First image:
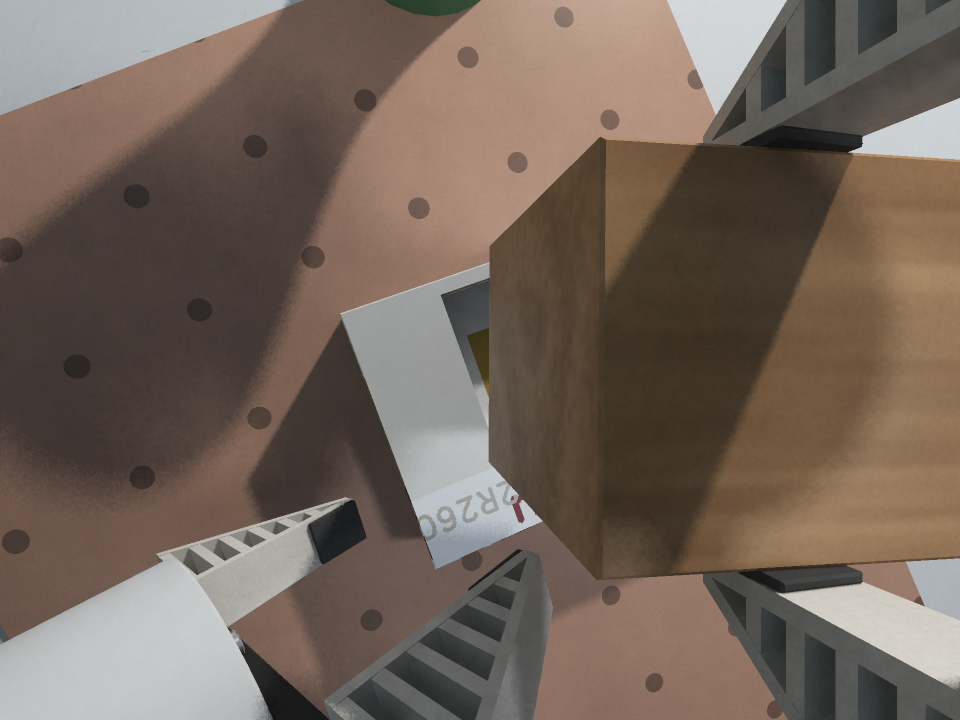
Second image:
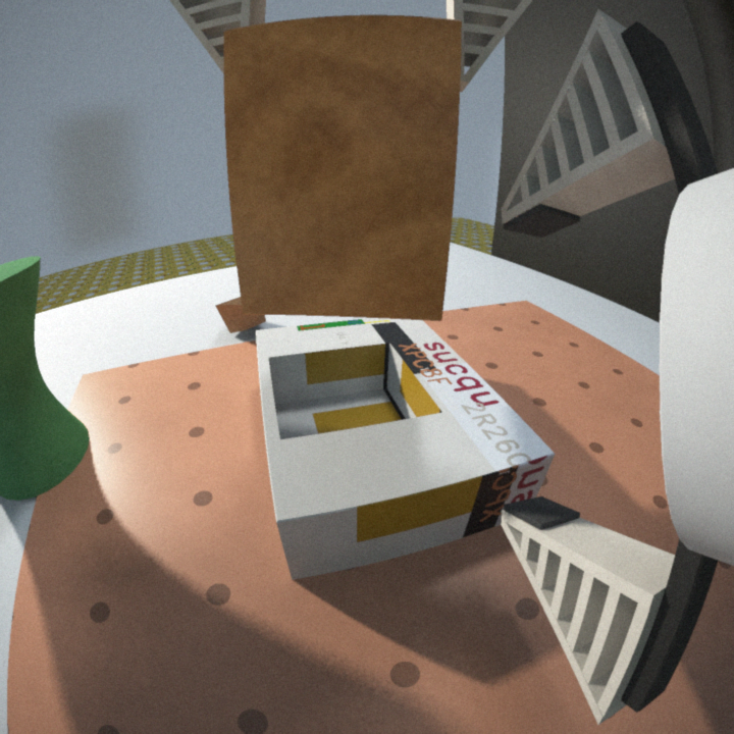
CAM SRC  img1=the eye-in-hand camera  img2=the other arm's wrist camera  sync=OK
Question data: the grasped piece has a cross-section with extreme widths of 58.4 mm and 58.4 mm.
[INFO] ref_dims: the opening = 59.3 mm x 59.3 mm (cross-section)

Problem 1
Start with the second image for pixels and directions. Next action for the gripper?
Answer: Swing the grasped piece's rear end 2.9° away from the camera, pivoting on its leading end. Roll it 20.3° counterclockwise, as seen from its rear end. Shift the grasped piece 1.9 mm left and 1.9 mm away from the camera. Then slide it straight in.
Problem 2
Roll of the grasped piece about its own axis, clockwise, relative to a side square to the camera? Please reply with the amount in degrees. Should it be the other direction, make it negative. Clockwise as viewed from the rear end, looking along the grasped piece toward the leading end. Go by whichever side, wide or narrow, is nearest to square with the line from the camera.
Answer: 6.2
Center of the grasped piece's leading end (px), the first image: (591,354)
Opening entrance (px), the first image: (547,347)
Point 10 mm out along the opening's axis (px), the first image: (557,347)
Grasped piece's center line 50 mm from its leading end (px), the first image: (681,357)
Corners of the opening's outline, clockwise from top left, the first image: (440,294), (594,241), (645,395), (498,456)
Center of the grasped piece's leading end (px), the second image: (350,282)
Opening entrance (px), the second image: (345,382)
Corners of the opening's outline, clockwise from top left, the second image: (268,357), (389,342), (442,412), (280,439)
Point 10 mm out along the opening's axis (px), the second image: (345,360)
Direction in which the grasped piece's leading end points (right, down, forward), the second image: [-0.01, 0.84, 0.54]
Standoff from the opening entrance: 42.7 mm
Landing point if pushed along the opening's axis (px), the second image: (350,384)
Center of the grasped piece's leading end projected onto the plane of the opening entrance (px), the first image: (542,353)
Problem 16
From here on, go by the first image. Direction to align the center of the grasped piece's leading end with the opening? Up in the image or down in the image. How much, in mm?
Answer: Up, 2.2 mm
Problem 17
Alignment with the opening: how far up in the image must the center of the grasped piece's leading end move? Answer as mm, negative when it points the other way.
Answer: 2.2
